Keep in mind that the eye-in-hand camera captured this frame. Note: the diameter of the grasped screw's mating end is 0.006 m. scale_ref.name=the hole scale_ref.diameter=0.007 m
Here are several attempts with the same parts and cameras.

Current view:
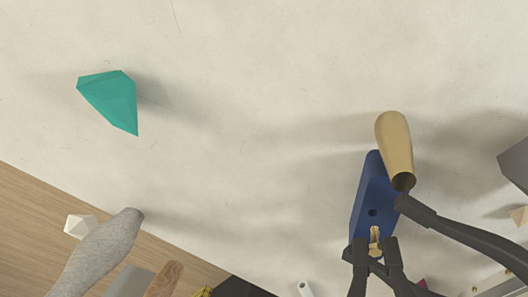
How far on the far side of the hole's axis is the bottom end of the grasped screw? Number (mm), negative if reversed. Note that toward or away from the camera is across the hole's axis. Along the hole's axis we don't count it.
5.4
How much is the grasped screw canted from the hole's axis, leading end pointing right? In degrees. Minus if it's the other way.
2
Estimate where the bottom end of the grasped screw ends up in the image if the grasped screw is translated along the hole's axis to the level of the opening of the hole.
(373, 218)

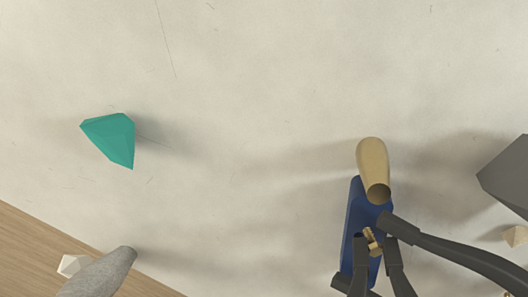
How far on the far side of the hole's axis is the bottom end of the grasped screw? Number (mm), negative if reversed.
-5.6
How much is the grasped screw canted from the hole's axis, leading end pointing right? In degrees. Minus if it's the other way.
-13
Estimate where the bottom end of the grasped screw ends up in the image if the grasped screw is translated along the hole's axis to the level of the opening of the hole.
(366, 229)

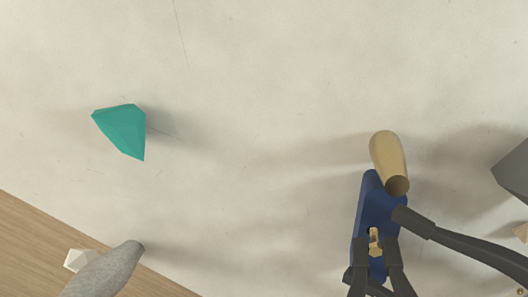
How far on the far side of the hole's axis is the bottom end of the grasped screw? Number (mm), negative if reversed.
-0.5
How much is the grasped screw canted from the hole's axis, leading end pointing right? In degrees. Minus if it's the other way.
1
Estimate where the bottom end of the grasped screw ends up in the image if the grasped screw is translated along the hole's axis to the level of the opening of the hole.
(373, 229)

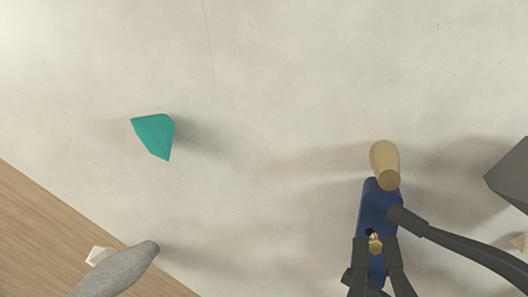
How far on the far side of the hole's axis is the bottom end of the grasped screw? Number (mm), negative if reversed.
-1.5
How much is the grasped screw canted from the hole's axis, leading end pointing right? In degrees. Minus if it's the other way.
-1
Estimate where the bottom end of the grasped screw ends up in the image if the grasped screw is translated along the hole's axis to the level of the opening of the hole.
(373, 230)

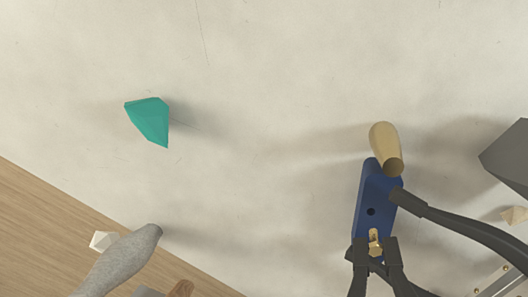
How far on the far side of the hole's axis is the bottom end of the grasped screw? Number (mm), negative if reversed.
0.0
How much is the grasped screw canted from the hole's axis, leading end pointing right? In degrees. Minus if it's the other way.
0
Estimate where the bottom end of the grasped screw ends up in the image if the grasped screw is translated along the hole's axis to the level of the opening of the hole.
(370, 211)

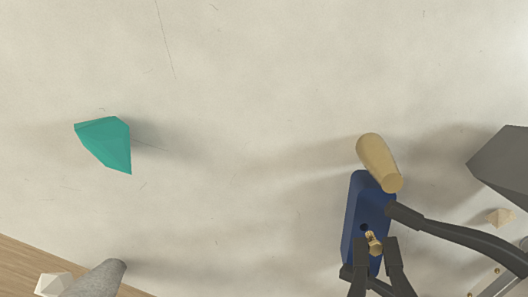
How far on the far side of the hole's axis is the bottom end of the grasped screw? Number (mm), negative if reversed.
-2.5
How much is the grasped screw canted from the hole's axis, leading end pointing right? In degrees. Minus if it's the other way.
-2
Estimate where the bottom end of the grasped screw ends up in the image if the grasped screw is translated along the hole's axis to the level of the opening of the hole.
(365, 223)
